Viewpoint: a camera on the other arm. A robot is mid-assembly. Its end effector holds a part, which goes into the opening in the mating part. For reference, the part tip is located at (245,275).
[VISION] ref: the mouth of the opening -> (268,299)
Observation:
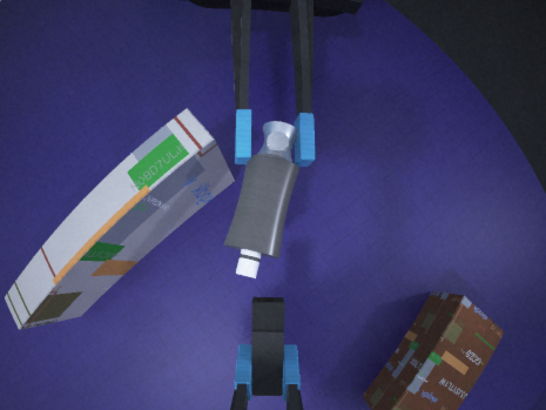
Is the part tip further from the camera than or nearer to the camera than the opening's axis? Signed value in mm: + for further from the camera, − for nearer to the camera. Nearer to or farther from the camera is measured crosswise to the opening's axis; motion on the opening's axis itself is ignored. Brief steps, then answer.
Tip at (245,275), opening at (268,299)
Gap along the axis ≈ 9.3 mm
Pushed straight in, it lands at (245,299)
Its miss has a component of 0.1 px nearer to the camera
Scale that way ≈ 0.57 px/mm
Offset = 0.1 / 0.57 = 0.2 mm
Answer: -0.2
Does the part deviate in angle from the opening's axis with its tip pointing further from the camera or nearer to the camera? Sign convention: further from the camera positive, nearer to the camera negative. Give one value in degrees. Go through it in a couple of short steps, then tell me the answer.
If it were straight, the part would be seen about 82° from end-on
It's seen about 91° from end-on
Its back end leans 91 - 82 = 9° further from the camera, so its tip points nearer to the camera
Answer: -9
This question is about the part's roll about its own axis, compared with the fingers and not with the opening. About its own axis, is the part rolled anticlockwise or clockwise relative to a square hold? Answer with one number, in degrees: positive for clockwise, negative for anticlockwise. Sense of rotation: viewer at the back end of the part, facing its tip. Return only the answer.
5
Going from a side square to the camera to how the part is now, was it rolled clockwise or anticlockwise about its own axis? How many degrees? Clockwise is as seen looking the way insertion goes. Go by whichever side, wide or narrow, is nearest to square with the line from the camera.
Clockwise, 3°
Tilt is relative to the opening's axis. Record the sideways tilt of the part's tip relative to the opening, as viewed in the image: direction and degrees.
Left, 13°
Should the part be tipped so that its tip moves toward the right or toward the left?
Its tip should move toward the right.
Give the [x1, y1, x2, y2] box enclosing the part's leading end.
[235, 273, 255, 278]
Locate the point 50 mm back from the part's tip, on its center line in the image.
(274,156)
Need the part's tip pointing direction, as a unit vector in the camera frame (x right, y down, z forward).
[-0.23, 0.97, -0.12]
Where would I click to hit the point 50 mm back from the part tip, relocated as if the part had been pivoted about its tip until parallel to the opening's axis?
(246,145)
